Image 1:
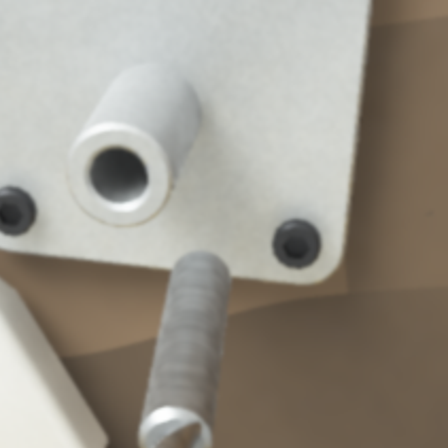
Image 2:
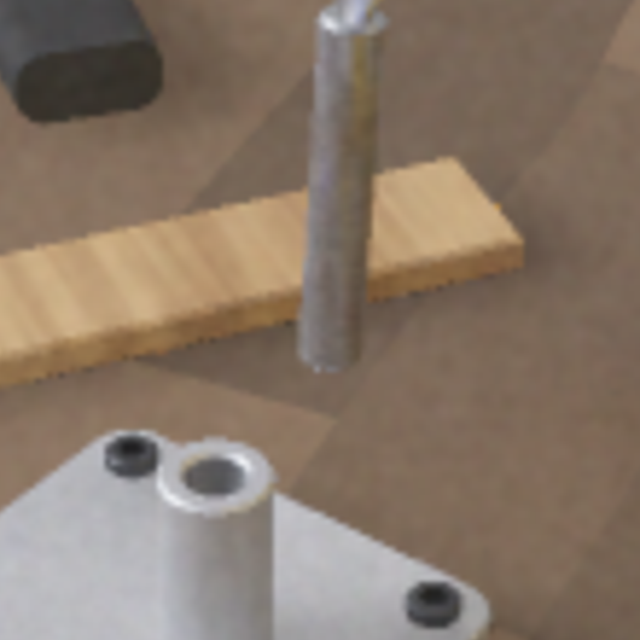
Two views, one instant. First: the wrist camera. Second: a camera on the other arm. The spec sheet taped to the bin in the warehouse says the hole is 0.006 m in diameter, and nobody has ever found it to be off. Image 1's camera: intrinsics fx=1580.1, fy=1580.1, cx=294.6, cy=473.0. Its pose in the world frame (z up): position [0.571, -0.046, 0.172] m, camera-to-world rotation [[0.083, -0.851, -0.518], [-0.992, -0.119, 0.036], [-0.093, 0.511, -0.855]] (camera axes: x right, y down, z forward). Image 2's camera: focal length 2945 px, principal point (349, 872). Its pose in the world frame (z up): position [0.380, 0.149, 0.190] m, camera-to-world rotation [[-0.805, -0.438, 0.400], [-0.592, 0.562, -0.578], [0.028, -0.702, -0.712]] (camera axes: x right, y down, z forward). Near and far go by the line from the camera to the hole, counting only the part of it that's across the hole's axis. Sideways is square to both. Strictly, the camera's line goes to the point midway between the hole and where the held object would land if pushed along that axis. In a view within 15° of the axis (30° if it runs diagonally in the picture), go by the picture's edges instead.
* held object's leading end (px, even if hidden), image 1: (201, 276)
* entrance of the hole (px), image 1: (118, 177)
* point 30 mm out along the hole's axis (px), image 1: (50, 304)
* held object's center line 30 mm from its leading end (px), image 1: (177, 426)
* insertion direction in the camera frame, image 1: [0.09, -0.51, 0.85]
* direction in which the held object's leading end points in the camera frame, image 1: [0.01, -0.51, 0.86]
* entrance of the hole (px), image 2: (215, 473)
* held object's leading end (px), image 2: (329, 357)
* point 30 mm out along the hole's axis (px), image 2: (214, 187)
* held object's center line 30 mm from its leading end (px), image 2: (351, 45)
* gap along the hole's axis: 9.5 mm
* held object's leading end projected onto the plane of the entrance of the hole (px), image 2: (327, 442)
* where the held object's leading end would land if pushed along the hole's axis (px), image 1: (214, 238)
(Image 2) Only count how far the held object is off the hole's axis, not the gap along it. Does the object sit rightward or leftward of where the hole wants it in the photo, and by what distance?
Rightward, 10.2 mm
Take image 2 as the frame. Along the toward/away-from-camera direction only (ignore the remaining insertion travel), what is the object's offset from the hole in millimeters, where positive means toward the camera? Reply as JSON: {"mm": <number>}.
{"mm": -4.8}
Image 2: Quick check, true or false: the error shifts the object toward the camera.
False
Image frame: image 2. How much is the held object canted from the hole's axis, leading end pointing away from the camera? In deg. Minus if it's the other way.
-4
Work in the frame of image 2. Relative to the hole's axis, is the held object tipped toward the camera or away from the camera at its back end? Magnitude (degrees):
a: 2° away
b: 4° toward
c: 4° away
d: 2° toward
c
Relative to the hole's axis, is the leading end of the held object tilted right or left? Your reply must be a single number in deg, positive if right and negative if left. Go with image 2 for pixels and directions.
-2
